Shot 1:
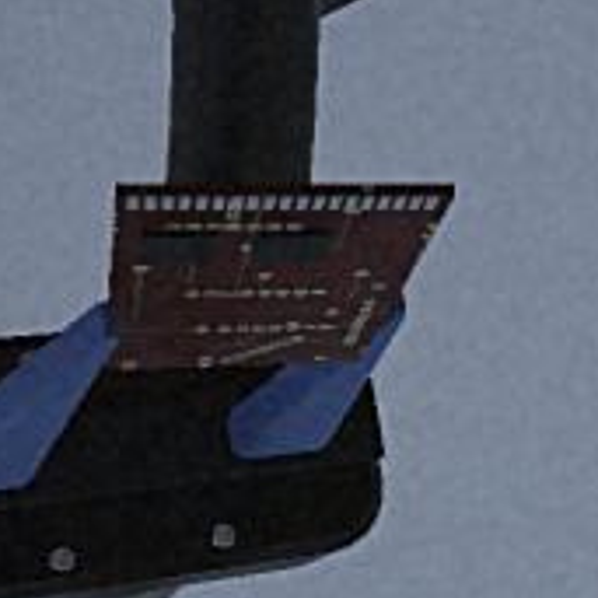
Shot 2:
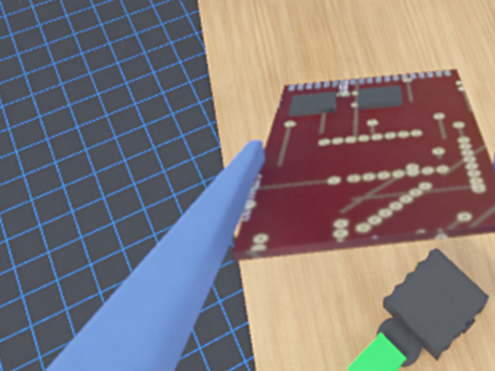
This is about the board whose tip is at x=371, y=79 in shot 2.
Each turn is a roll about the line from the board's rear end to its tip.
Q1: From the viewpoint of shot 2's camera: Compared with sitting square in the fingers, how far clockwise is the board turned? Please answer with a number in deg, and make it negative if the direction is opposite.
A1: -6.2

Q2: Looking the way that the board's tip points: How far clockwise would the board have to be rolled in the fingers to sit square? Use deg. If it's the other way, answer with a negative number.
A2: 6.2

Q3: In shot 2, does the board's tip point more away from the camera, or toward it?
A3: away
